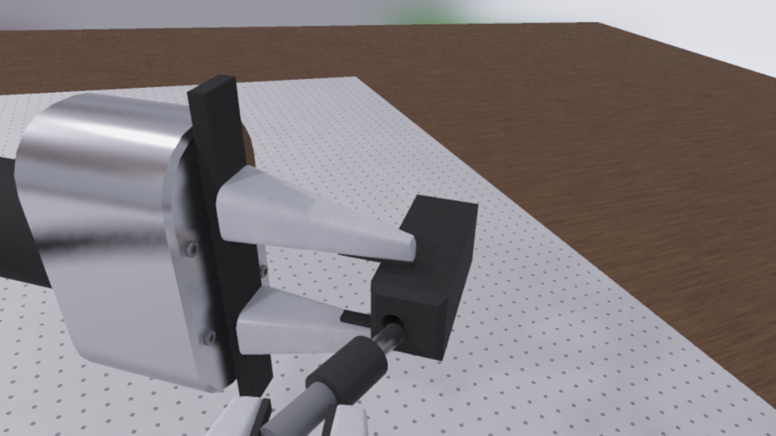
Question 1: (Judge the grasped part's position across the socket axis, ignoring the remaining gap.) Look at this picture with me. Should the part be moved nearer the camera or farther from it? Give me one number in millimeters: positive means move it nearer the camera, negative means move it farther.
+1 mm

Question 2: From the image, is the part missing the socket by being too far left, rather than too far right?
No

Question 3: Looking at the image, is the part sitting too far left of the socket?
No

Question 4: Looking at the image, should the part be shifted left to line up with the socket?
Yes

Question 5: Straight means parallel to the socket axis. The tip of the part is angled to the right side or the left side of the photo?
It is angled to the right side.

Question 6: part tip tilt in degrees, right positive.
20
